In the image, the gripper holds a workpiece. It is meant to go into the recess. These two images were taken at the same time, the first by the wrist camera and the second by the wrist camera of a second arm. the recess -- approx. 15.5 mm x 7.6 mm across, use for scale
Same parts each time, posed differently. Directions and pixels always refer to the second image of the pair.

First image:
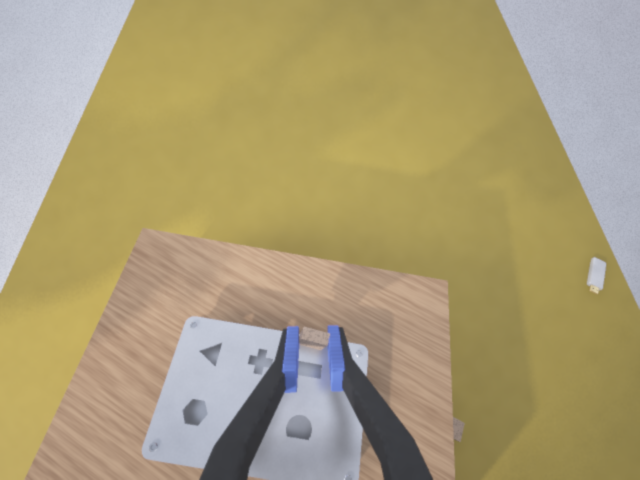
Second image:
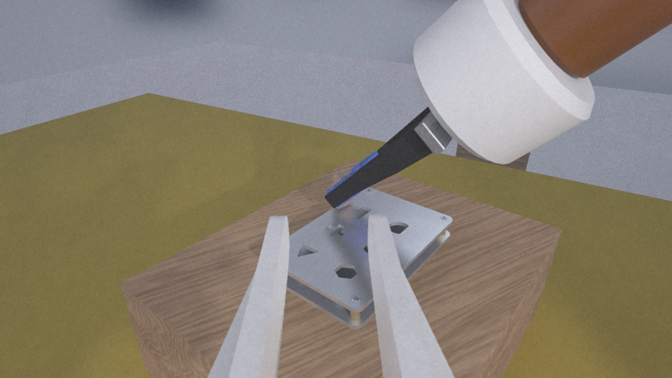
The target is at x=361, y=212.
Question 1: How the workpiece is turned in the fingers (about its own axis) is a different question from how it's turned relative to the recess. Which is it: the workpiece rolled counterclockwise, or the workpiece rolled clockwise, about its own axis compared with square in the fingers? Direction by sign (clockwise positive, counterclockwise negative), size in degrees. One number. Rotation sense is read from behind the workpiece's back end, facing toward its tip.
15
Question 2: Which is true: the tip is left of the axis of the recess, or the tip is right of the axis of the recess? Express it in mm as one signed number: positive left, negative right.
13.4
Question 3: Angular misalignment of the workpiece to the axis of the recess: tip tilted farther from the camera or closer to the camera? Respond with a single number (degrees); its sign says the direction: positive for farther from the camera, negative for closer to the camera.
-3

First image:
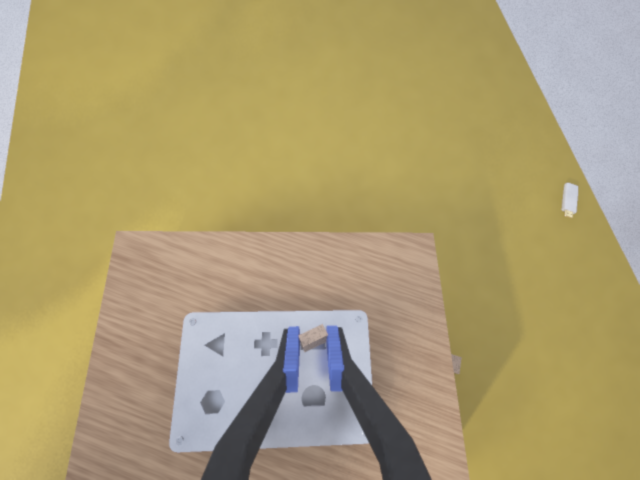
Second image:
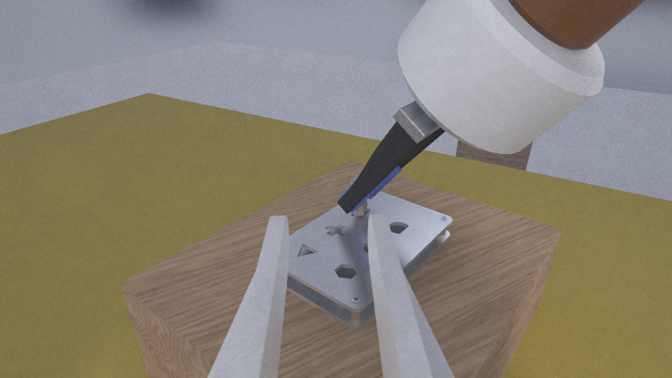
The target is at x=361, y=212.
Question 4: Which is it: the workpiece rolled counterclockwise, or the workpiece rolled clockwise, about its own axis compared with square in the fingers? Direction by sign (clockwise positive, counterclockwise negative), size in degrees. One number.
-24
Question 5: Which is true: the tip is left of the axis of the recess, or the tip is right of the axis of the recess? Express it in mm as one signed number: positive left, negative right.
0.3
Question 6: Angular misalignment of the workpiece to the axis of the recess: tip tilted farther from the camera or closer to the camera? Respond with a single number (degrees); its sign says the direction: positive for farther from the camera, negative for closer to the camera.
-2
